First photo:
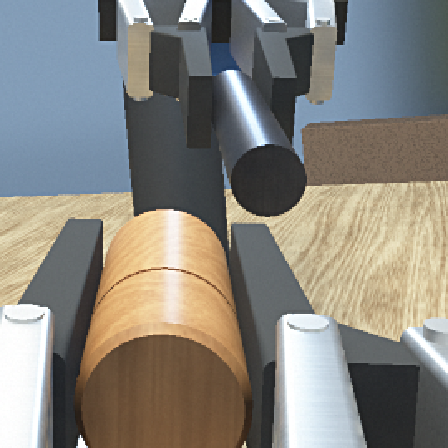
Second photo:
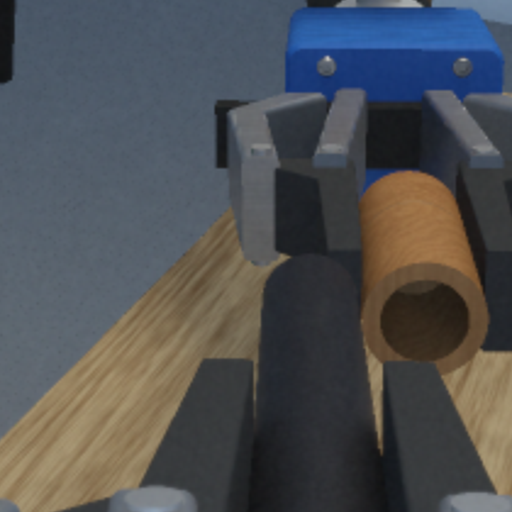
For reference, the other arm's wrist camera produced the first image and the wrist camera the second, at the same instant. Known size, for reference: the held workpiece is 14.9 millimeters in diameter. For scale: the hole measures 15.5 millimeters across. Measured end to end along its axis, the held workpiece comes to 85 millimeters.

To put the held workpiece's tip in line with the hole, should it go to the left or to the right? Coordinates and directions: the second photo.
right
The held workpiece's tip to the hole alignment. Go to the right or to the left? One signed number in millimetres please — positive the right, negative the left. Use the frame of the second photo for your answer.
18.5
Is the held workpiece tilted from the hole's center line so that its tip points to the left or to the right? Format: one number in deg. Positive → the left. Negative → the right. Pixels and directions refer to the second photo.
2
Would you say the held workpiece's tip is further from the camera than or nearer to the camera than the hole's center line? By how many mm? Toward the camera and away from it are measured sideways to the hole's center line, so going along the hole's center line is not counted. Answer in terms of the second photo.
13.9 mm nearer
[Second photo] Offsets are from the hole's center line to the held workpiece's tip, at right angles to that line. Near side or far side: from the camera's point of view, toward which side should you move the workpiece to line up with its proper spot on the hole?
Far side
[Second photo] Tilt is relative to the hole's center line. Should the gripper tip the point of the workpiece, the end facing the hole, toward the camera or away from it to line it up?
Toward the camera
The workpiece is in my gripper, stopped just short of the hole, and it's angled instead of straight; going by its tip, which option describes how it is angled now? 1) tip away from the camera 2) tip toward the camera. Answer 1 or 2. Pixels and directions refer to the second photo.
1
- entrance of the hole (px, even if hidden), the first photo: x=165, y=268
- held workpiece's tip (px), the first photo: x=268, y=181
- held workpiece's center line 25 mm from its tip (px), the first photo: x=254, y=148
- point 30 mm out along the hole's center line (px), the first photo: x=166, y=223
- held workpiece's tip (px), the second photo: x=309, y=299
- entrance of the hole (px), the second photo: x=424, y=321
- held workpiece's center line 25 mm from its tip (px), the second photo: x=312, y=358
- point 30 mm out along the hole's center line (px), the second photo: x=439, y=400
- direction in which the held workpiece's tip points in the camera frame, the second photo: [0.02, -0.28, 0.96]
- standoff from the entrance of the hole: 19.6 mm
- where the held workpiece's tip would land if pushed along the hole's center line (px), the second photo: x=310, y=254
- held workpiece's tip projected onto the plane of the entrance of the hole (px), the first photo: x=280, y=206
